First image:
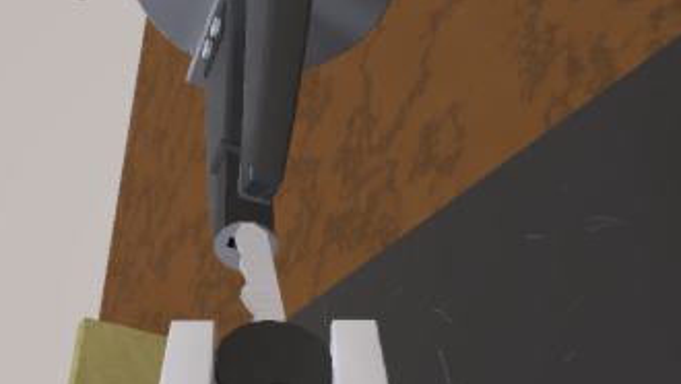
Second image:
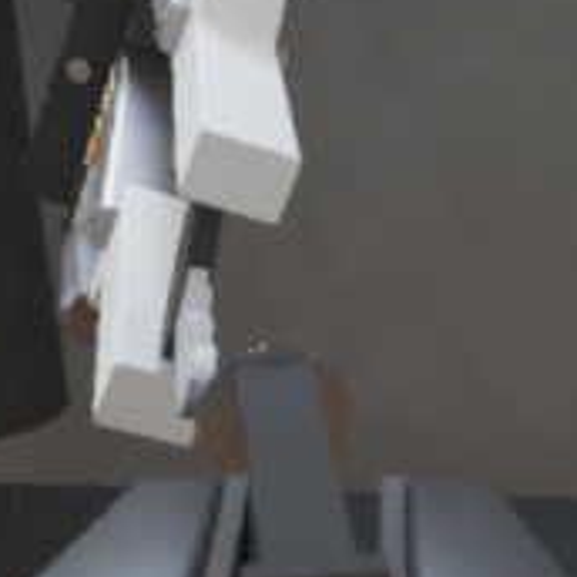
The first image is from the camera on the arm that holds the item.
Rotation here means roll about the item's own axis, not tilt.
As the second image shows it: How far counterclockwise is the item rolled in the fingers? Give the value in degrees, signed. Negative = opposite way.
+7

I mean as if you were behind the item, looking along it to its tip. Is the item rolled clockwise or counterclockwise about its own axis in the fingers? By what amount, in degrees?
7° clockwise
